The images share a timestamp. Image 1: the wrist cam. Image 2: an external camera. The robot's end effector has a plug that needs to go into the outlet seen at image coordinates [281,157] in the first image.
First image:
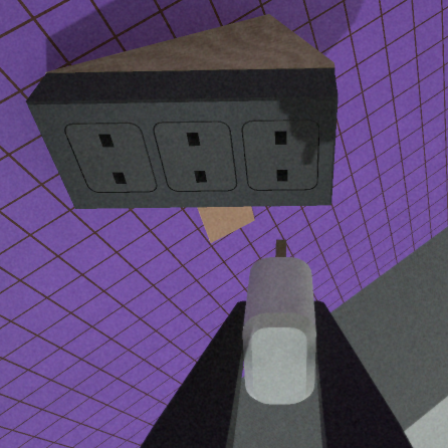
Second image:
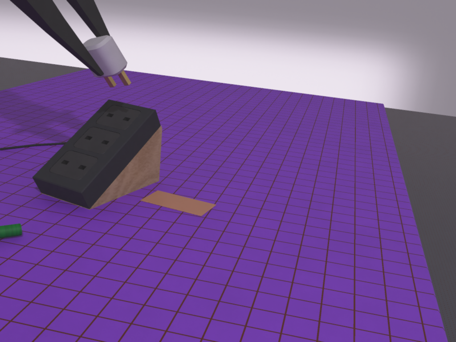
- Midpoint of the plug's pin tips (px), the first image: [281, 268]
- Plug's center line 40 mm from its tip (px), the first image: [279, 343]
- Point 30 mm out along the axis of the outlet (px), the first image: [280, 206]
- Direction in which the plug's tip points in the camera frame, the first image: [0.00, -0.41, 0.91]
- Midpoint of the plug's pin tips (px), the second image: [120, 85]
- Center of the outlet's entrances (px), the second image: [118, 117]
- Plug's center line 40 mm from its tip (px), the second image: [98, 50]
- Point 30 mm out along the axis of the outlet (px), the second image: [109, 94]
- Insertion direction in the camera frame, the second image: [0.16, 0.70, 0.69]
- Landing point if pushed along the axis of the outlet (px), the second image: [133, 120]
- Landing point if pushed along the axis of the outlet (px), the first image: [282, 189]

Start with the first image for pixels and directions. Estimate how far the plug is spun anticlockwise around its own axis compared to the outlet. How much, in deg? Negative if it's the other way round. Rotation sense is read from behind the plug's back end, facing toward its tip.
-1.1

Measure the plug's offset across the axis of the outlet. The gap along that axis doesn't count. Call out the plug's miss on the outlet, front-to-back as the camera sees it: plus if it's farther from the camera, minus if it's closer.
+20.3 mm

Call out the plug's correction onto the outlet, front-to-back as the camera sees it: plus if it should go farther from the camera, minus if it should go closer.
-20.3 mm

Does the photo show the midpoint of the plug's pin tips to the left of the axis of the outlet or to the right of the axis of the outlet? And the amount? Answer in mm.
Right, 0.6 mm

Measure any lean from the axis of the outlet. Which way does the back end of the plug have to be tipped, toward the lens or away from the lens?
Away from the lens

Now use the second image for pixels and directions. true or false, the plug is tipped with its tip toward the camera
true

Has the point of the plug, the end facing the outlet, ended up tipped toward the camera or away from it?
Toward the camera
